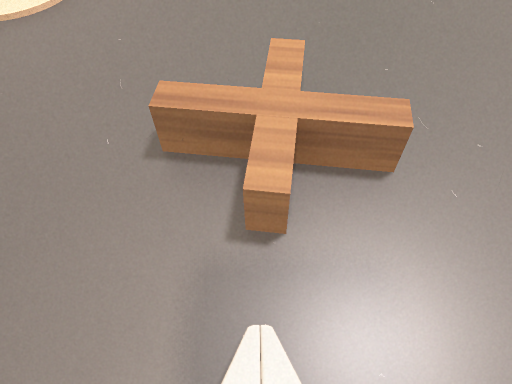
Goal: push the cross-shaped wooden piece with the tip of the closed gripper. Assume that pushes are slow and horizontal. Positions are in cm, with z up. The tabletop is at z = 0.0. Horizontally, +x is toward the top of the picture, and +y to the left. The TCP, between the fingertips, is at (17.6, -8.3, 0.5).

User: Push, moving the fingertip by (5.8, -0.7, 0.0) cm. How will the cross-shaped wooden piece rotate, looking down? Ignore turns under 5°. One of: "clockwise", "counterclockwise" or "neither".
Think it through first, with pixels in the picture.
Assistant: The push goes from (259, 329) to (275, 190).
In the picture, it goes mostly up.
The center of mass is at (277, 126). Projected to the push's height, it's at (277, 140).
The push's line passes through the center of mass.
Pushing up, through the center of mass, slides it with almost no turn.
Answer: neither

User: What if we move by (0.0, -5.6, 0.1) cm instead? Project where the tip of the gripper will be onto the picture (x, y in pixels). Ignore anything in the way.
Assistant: (426, 327)

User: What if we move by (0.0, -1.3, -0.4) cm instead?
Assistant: (296, 332)
